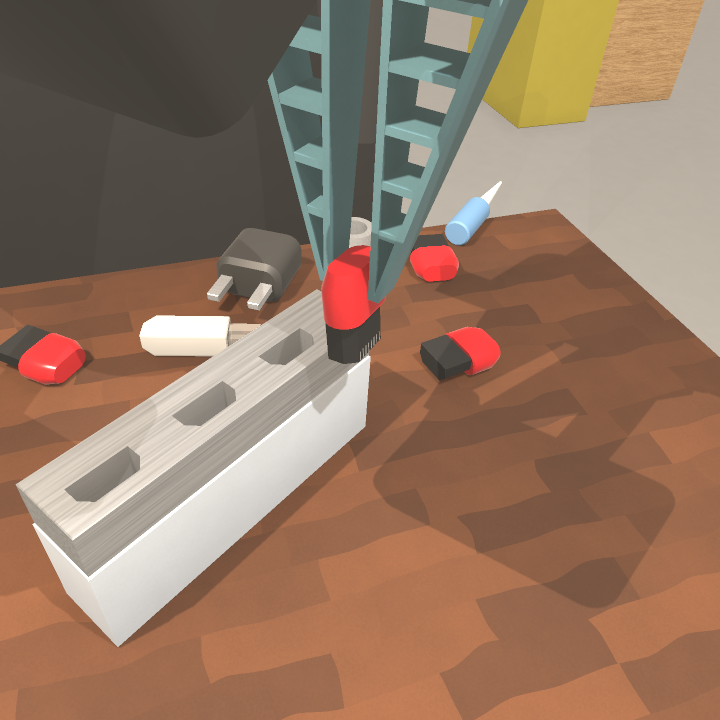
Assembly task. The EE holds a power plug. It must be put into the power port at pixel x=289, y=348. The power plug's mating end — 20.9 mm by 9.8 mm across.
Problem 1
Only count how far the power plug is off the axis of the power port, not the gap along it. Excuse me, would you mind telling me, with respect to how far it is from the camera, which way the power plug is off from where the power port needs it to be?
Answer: Too near the camera
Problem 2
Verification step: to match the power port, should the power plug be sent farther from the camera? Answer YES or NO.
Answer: YES
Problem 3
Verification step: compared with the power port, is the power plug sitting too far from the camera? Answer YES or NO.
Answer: NO
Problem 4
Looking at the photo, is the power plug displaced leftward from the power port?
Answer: No
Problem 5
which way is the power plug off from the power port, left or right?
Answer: right
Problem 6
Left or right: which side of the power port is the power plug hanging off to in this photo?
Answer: right
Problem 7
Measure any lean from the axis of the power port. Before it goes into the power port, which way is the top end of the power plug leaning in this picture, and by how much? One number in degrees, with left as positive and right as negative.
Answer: 5°
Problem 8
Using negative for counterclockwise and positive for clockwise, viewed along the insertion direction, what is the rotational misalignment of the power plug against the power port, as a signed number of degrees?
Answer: -9°
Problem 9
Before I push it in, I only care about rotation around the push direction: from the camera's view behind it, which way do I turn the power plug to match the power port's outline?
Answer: Clockwise
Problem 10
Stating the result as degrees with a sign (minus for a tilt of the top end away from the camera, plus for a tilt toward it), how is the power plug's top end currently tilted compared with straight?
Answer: -4°
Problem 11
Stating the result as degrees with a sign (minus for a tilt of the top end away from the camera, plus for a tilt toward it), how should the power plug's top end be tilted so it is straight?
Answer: +4°
